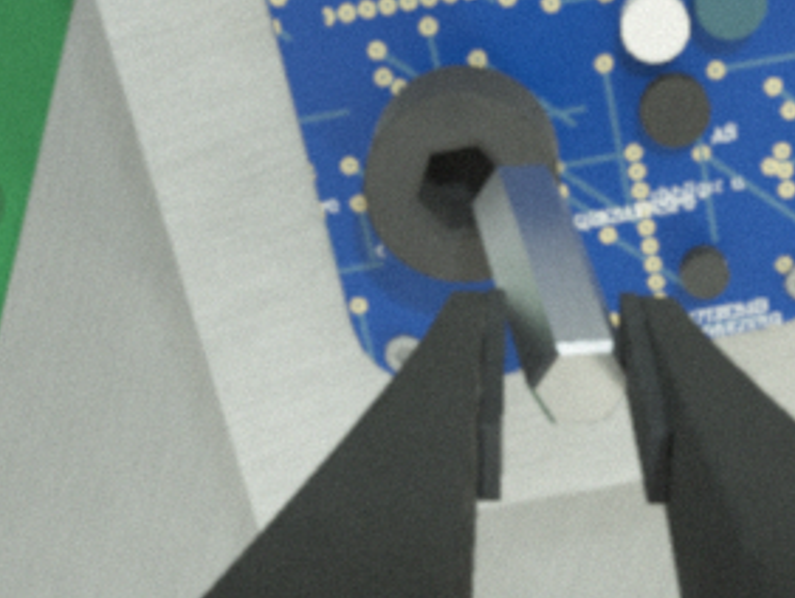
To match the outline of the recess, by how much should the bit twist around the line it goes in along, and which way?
Anticlockwise, 12.5°.
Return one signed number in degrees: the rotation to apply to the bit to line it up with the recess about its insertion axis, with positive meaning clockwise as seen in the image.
-12.5
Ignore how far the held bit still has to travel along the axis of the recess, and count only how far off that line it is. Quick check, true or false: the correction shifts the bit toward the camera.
False
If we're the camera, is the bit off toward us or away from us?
toward us
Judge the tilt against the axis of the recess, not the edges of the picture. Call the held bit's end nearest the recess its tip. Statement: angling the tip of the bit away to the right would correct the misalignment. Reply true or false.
true
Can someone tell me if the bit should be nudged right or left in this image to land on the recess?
It should be nudged left.
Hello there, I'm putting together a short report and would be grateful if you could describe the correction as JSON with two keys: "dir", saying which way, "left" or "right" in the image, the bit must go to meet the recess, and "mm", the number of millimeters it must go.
{"dir": "left", "mm": 5.9}
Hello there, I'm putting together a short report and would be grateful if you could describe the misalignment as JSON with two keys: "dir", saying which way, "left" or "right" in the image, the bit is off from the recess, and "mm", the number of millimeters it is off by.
{"dir": "right", "mm": 5.9}
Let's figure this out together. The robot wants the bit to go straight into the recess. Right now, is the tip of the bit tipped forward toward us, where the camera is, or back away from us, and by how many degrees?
Forward toward us, 10.8 degrees.
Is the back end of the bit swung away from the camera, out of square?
Yes
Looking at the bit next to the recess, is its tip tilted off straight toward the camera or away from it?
Its tip is tilted off toward the camera.
